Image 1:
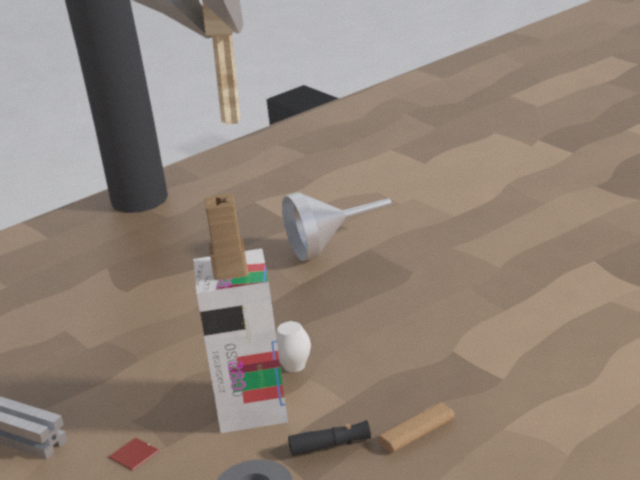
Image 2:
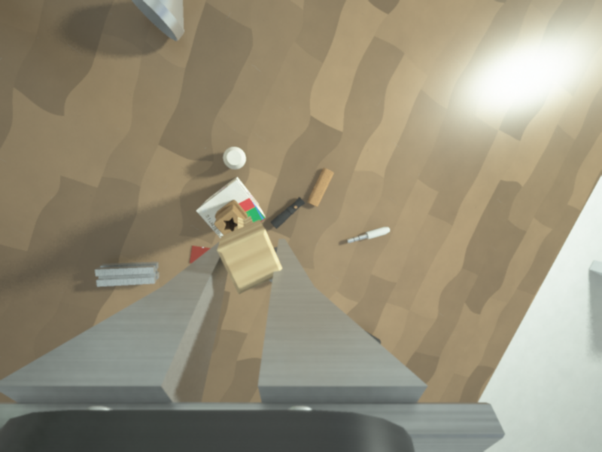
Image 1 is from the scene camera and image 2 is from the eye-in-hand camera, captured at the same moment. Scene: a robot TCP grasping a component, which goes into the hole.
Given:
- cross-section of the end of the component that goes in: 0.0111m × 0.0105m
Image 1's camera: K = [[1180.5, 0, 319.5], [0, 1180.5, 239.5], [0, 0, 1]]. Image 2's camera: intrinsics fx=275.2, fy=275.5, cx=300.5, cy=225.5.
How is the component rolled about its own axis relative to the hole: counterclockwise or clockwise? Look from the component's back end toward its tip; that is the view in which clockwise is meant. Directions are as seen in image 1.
clockwise
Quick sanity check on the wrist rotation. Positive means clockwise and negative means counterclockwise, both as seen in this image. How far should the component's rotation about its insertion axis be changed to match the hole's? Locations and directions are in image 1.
-15°
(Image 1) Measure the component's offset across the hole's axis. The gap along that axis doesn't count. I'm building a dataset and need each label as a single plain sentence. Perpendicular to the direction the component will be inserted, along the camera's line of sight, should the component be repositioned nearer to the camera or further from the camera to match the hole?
It should be repositioned nearer to the camera.
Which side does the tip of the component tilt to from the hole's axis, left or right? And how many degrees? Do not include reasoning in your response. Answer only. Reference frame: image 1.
left, 2°
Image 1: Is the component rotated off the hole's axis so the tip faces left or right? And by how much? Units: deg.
left, 2°
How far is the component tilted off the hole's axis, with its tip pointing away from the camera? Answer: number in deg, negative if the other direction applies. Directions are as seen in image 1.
-2
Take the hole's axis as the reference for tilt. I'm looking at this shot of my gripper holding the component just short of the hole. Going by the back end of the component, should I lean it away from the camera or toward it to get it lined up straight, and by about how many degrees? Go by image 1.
Toward the camera, 2°
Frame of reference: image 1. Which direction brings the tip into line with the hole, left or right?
left
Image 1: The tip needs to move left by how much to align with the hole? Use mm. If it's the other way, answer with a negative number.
13.4
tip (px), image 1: [231, 121]
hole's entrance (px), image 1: [219, 200]
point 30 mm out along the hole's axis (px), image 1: [212, 154]
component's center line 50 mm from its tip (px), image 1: [222, 36]
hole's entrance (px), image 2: [230, 225]
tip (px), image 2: [244, 224]
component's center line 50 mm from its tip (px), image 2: [248, 244]
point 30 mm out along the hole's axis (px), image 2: [228, 234]
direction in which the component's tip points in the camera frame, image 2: [-0.22, -0.15, 0.96]
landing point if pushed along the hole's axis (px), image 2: [243, 211]
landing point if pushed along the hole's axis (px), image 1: [241, 196]
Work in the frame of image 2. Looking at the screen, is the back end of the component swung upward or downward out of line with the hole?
upward
